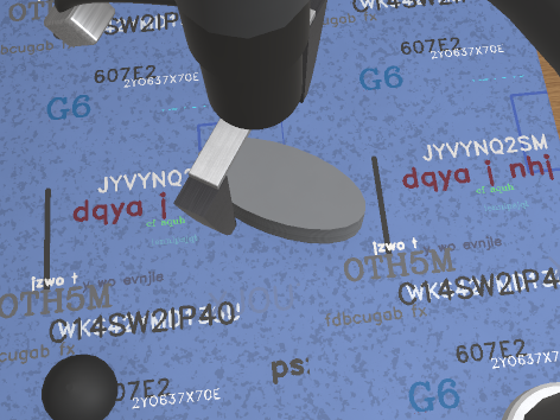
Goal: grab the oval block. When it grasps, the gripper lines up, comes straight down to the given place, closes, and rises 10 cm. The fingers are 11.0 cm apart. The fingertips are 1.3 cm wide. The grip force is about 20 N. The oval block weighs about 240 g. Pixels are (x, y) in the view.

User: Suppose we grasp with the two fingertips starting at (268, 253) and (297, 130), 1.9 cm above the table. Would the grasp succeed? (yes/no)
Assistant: yes
